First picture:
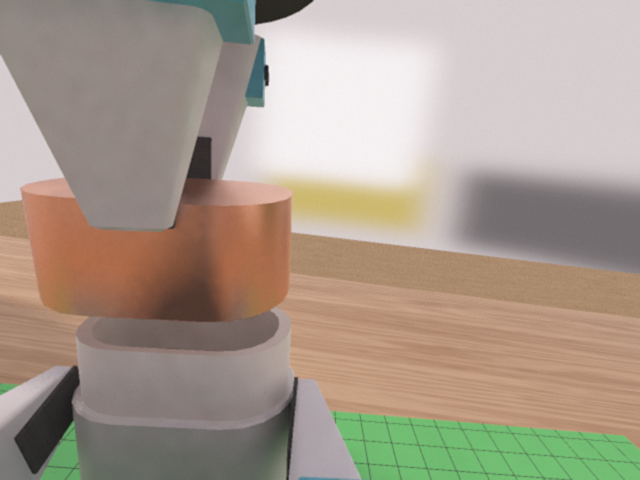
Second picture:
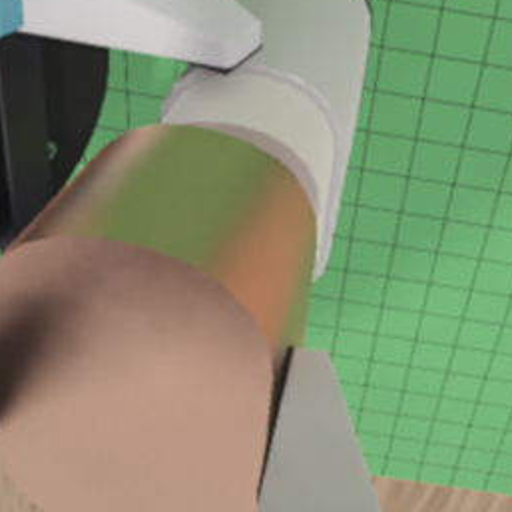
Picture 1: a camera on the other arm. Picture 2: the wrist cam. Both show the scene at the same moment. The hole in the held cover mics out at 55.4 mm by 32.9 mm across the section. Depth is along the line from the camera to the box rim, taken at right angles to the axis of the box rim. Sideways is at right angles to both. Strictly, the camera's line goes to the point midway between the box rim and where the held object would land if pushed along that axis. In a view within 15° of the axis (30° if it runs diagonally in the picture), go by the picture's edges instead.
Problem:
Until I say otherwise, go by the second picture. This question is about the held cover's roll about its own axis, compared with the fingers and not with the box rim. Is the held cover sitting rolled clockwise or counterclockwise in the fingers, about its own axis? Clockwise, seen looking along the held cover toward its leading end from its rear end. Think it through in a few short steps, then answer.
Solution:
Across its leading end, its midline runs from (87, 257) to (309, 304)
Square in the fingers, that would run from (88, 268) to (310, 293)
So it's rolled about 7° clockwise
Answer: clockwise
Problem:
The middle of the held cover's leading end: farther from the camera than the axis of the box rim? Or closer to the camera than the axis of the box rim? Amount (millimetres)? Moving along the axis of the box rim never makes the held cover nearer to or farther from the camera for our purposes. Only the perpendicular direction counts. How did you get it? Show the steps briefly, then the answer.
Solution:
The second picture: leading end at (198, 280), box rim at (222, 252)
The first picture: leading end at (175, 284), box rim at (190, 322)
Let g be the gap along the axis, d the offset away from the second picture's camera, and s the offset to the right in the second picture
s ≈ -2.0 mm
In the second picture it looks 5.5 mm out along the axis: 0.69 g + 0.72 d + 0.01 s = 5.5
In the first picture it looks 10.1 mm out along the axis: 0.9 g - 0.24 d + 0.35 s = 10.1
Solving: g = 11.2 mm, d = -3.1 mm
Answer: 3.1 mm closer
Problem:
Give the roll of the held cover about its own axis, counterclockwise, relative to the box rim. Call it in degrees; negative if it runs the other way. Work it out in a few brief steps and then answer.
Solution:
Across its leading end, its midline runs from (87, 257) to (309, 304)
Matched to the box rim, that would run from (87, 257) to (309, 304)
So it's rolled about 0°
Answer: 0
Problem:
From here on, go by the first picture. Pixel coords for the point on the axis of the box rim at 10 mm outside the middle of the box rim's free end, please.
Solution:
(190, 287)
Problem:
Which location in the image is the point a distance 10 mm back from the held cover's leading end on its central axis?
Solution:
(173, 248)
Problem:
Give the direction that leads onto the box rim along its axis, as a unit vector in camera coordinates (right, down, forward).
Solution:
[-0.06, 0.97, 0.22]
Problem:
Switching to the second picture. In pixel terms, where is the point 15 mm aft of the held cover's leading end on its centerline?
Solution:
(160, 352)
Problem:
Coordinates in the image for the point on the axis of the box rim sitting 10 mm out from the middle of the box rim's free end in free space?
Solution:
(206, 292)
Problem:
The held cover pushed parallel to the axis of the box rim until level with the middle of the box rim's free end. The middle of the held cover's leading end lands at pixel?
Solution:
(217, 236)
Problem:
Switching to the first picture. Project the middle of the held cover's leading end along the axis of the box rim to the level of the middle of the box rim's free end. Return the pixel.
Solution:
(176, 323)
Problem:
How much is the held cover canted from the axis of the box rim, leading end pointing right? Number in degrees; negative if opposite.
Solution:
1
